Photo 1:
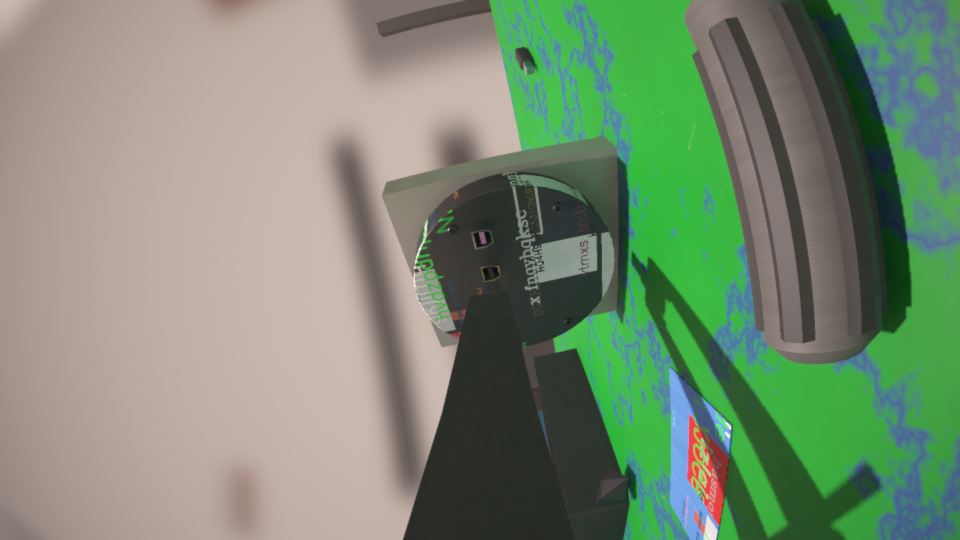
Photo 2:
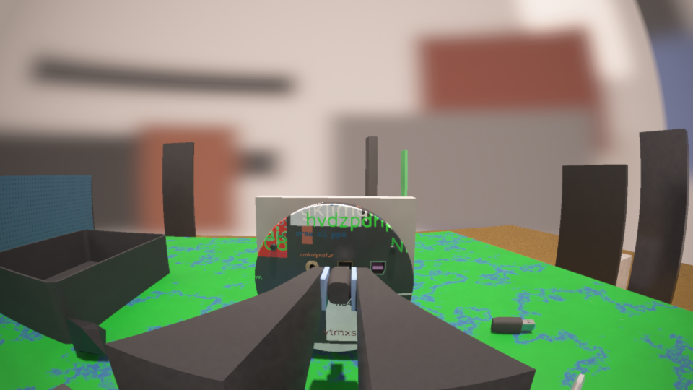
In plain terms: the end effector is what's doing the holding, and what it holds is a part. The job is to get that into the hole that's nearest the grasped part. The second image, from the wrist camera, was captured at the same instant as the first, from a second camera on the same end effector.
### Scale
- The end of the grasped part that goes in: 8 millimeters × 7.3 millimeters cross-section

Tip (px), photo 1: (493, 287)
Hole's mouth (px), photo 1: (491, 273)
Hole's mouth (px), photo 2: (344, 267)
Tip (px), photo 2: (341, 272)
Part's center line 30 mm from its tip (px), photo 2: (339, 288)
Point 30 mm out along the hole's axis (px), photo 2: (342, 285)
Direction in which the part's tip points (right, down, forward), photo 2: [0.00, 0.02, 1.00]
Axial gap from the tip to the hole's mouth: 10 mm
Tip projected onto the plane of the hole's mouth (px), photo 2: (342, 267)
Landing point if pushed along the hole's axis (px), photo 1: (491, 275)
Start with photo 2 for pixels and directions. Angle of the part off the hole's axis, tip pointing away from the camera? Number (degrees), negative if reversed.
5
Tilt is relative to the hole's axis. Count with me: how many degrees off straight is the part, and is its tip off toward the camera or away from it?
5 degrees, away from the camera.
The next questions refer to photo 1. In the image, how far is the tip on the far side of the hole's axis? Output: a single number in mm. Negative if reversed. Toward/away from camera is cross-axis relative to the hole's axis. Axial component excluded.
1
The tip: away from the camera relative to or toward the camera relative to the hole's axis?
Away
